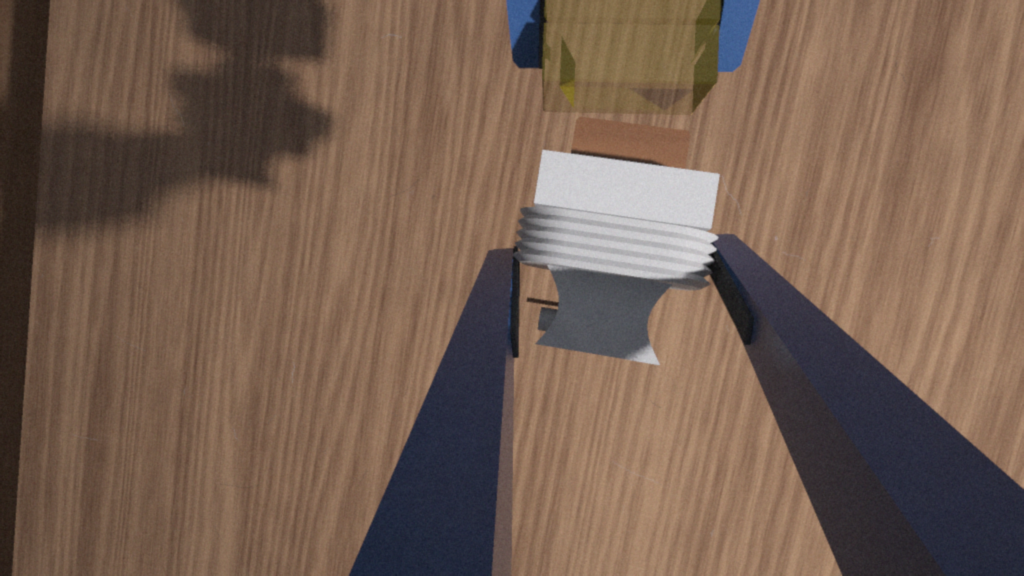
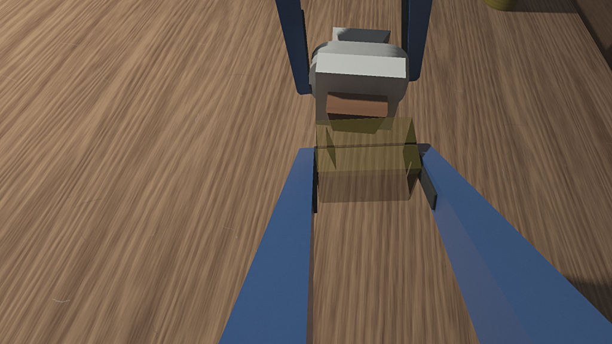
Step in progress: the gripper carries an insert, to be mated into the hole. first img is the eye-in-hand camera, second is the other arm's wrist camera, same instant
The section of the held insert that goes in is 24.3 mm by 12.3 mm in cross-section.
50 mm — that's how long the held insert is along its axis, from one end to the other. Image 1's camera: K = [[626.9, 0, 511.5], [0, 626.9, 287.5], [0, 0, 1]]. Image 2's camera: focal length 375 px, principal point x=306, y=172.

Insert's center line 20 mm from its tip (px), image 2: x=357, y=87
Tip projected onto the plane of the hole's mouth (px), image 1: x=632, y=100
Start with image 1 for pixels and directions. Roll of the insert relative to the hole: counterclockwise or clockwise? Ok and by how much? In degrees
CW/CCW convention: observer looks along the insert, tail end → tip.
2 deg counterclockwise
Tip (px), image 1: x=630, y=131
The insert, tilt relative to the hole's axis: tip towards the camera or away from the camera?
Away
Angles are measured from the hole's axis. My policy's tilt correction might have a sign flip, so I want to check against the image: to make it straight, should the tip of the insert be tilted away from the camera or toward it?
The tip should be tilted toward the camera.
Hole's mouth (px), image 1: x=622, y=99
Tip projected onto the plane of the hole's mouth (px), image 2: x=356, y=137
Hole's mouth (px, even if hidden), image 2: x=361, y=136
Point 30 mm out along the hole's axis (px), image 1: x=617, y=234
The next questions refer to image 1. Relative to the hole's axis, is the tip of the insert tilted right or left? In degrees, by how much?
7 deg right
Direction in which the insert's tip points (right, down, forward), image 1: [0.16, -0.99, 0.02]
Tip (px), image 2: x=354, y=124
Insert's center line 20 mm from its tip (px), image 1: x=616, y=219
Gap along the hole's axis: 6.8 mm
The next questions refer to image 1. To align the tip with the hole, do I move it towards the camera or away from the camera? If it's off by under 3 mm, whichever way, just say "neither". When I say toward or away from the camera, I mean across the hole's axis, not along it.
neither
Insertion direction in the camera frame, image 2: [0.00, 0.86, -0.52]
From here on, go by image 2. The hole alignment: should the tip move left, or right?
Right
